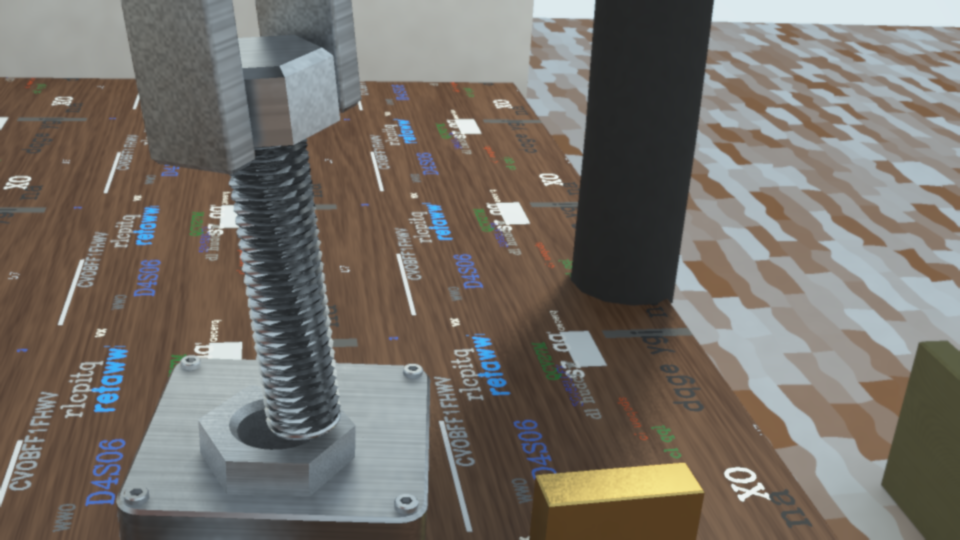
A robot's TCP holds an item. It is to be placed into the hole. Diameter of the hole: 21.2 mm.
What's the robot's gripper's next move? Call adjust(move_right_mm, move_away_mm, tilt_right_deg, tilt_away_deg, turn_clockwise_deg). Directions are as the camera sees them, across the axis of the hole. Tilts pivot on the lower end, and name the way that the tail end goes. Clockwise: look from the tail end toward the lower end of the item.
adjust(-7.3, 3.0, 6, 0, 0)
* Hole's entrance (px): (277, 422)
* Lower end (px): (304, 420)
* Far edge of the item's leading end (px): (304, 402)
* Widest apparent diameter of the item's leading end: 69 px
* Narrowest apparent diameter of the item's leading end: 37 px
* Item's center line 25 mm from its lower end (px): (293, 338)
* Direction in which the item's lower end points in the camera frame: [0.05, 0.90, 0.44]
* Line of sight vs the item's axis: 57.1°
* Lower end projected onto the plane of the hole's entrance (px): (304, 427)
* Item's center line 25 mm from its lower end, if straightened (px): (304, 338)
